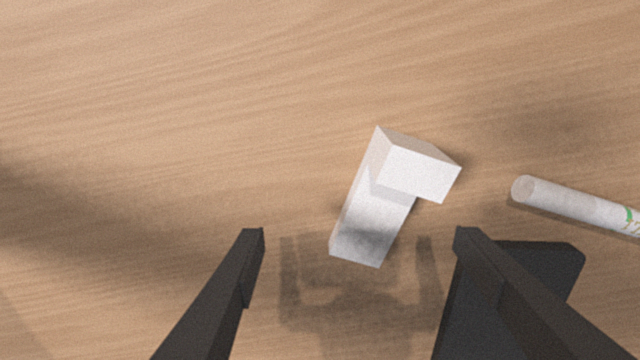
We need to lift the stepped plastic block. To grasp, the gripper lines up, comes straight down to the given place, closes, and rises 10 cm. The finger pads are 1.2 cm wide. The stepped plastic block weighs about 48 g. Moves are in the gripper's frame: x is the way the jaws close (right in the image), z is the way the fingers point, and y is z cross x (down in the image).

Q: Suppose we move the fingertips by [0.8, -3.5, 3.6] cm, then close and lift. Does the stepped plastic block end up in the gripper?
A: No.

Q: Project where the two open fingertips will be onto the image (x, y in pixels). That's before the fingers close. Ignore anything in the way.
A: [288, 134] and [450, 132]
